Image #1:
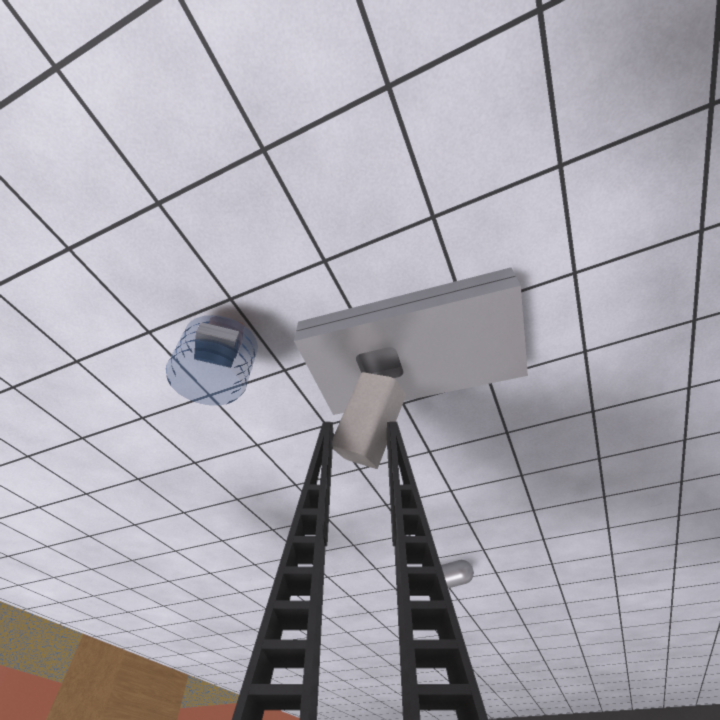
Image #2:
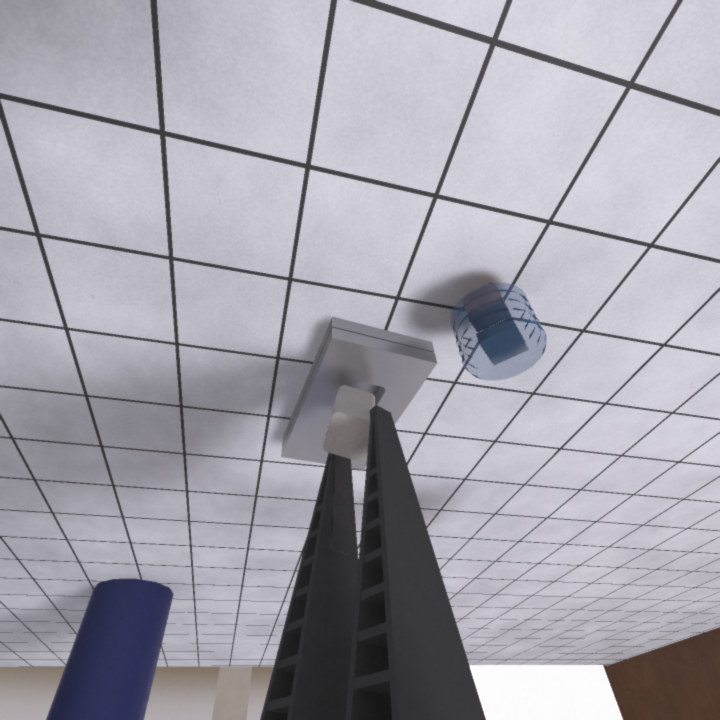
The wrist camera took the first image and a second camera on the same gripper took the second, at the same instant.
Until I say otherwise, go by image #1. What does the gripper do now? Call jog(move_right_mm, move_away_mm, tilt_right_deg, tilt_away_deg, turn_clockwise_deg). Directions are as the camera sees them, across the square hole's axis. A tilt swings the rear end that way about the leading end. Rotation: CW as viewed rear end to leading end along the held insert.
jog(-1.1, -3.9, 23, -22, 3)

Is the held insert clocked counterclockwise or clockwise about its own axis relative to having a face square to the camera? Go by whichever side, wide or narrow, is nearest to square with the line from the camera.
counterclockwise

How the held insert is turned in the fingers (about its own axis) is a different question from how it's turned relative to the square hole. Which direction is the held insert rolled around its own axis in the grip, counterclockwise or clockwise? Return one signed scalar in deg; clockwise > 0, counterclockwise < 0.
-25

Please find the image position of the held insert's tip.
[383, 384]

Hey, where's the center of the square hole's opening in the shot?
[379, 365]

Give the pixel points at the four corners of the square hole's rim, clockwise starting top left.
[353, 355], [394, 345], [405, 375], [366, 384]

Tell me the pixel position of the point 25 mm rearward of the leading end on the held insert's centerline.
[357, 447]

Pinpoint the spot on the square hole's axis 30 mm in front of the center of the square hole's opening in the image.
[381, 429]

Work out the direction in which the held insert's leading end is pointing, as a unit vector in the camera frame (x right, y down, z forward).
[0.38, -0.84, 0.39]

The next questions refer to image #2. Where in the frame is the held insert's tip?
[353, 406]

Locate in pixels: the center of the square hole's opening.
[362, 396]

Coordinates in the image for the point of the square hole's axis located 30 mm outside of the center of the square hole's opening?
[366, 462]

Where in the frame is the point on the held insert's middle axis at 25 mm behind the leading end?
[349, 432]

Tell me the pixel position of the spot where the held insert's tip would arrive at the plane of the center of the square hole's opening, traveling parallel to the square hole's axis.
[352, 394]

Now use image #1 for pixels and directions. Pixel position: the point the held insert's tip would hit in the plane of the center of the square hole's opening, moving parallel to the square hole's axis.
[383, 373]
